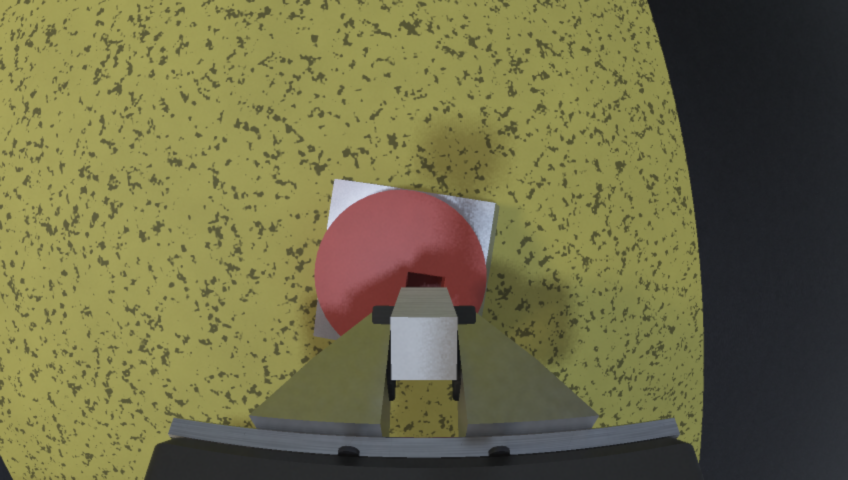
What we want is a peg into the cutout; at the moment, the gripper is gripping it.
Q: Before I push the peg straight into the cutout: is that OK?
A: No. Roll the peg 9 degrees clockwise, as seen from its tail end. Then slide it straight in.

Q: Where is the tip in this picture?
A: [423, 309]

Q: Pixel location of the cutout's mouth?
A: [423, 293]

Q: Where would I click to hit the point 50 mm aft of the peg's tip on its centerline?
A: [423, 348]

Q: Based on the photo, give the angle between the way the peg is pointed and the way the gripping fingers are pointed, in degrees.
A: 36 degrees

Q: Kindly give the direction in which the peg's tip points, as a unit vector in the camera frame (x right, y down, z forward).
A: [0.00, -0.04, 1.00]

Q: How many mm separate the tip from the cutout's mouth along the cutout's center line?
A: Unclear when looking along the axis: about 36 to 56 mm. A side view would settle it.

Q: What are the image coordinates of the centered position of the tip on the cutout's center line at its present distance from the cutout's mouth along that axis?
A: [423, 309]

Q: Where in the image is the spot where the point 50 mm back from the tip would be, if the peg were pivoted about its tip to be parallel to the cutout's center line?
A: [423, 348]

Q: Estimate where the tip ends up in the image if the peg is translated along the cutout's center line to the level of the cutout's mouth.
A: [423, 292]
